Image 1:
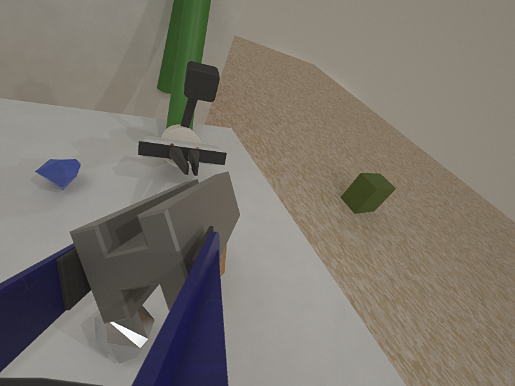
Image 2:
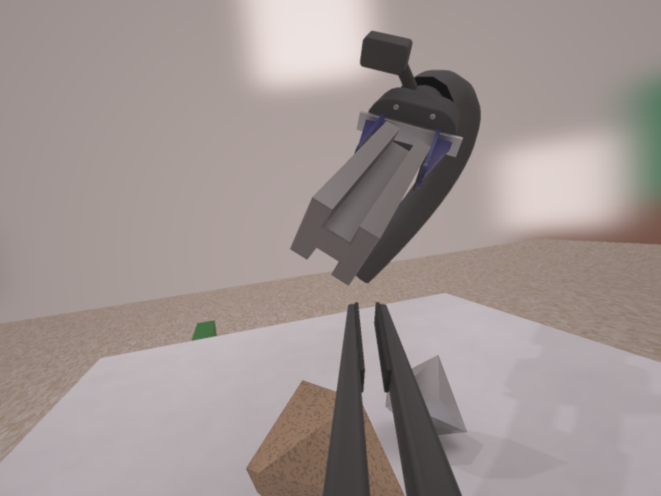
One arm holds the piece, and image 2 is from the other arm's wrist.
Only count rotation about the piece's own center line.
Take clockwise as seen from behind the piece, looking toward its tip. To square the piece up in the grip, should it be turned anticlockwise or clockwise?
clockwise
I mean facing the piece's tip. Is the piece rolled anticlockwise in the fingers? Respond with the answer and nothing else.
no
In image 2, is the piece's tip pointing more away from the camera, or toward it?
toward
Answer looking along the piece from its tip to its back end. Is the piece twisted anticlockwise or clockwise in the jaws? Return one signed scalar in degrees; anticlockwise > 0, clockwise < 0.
-14.1
